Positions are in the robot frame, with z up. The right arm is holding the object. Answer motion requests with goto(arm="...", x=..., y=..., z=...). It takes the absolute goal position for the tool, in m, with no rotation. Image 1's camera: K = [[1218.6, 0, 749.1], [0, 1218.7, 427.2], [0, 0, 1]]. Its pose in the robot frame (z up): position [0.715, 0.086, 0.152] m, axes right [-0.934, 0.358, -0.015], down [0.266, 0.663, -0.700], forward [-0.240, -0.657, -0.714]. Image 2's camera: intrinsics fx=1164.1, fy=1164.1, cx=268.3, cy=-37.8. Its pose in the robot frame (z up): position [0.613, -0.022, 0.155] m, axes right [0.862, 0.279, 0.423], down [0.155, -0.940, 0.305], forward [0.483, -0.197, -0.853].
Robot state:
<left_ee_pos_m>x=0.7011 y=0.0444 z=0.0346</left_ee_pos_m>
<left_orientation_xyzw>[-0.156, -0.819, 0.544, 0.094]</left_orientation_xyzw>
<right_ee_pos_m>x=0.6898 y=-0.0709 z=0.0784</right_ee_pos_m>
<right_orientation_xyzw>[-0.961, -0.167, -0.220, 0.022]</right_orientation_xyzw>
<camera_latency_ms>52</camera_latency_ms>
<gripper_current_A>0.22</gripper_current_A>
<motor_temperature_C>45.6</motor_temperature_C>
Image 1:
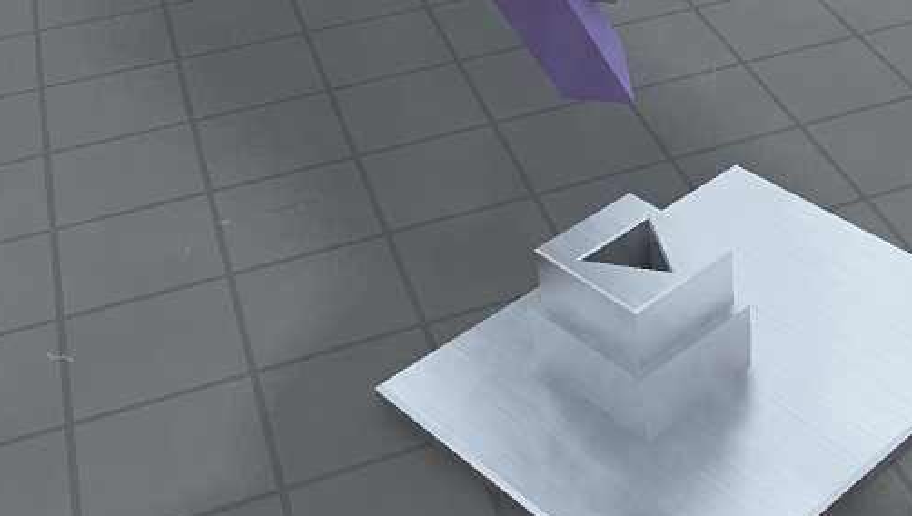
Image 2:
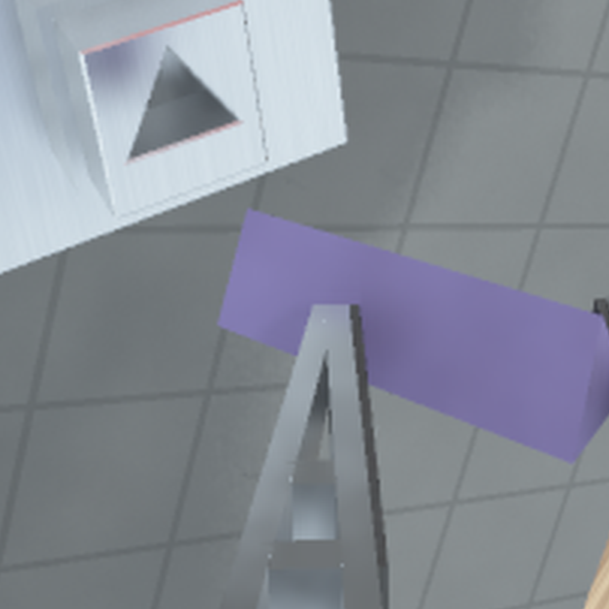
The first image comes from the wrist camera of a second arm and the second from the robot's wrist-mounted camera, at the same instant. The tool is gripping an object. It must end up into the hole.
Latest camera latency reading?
52 ms

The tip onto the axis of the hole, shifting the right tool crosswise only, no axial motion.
goto(arm="right", x=0.6900, y=-0.0645, z=0.0784)
